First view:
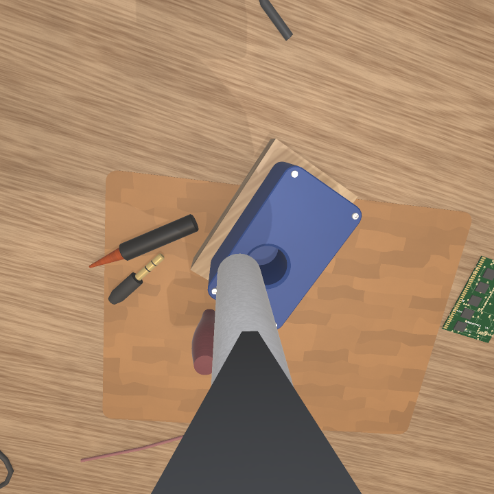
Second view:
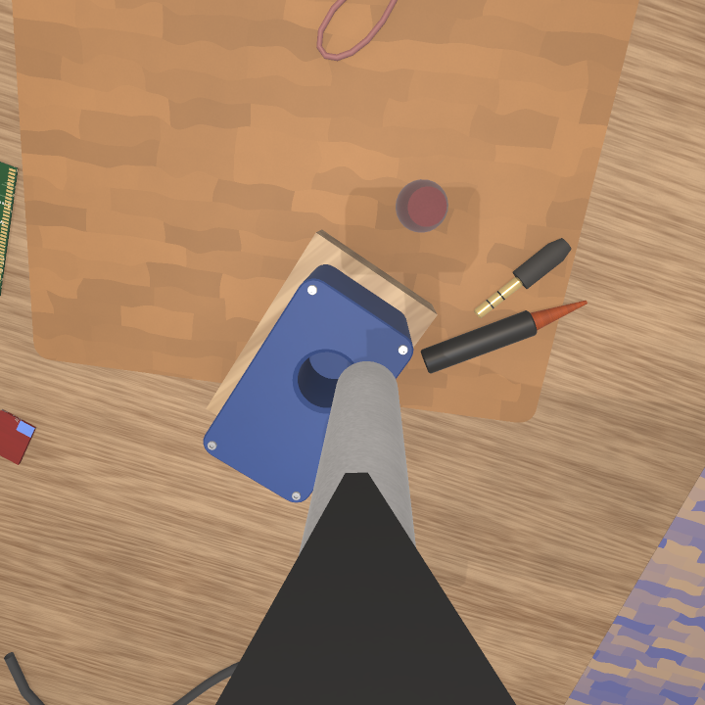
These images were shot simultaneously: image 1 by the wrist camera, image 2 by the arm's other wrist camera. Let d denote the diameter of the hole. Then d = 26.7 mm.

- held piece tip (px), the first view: (239, 274)
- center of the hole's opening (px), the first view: (266, 266)
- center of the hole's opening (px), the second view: (326, 382)
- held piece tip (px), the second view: (366, 390)
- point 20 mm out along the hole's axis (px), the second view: (321, 398)
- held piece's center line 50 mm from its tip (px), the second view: (364, 445)
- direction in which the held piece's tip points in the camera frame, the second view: [0.05, -0.29, 0.96]
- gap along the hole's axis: 1.10 cm
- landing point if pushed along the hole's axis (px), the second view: (367, 381)
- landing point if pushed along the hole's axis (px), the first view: (238, 268)
